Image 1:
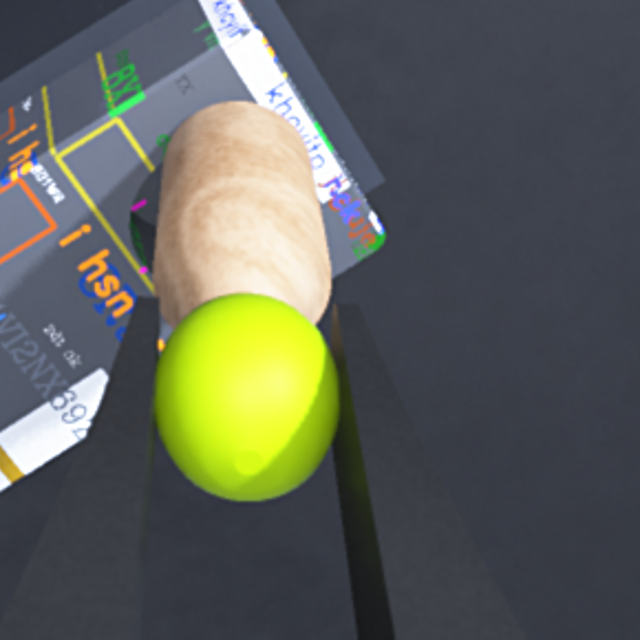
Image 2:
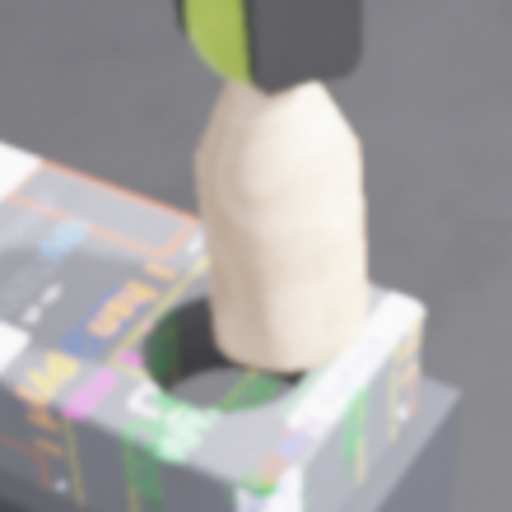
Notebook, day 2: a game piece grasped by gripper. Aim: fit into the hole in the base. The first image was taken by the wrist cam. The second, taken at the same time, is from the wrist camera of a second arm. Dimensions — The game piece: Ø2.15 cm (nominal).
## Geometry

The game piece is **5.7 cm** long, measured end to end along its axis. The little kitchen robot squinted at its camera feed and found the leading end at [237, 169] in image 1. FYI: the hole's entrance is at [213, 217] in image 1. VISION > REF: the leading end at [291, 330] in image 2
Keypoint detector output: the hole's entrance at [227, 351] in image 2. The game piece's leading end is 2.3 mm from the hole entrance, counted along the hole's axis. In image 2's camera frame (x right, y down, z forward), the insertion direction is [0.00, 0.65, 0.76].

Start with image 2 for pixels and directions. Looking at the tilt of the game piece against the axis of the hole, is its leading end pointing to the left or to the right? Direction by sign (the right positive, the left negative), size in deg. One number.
+3.0
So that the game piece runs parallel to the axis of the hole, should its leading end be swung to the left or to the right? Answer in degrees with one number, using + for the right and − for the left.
-3.0
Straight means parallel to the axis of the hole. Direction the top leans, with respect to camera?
Away from the camera.
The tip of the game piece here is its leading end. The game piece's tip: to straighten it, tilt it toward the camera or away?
Away, by 11.6°.
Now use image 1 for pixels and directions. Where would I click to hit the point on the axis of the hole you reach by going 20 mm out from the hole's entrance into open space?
[244, 302]
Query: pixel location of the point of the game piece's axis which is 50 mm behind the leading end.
[247, 412]
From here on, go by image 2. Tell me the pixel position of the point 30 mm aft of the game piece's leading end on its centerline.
[274, 135]
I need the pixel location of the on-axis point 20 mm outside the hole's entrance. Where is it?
[220, 242]
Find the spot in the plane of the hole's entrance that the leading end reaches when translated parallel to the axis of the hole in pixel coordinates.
[291, 342]
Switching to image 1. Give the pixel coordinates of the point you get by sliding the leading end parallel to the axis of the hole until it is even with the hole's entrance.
[233, 161]
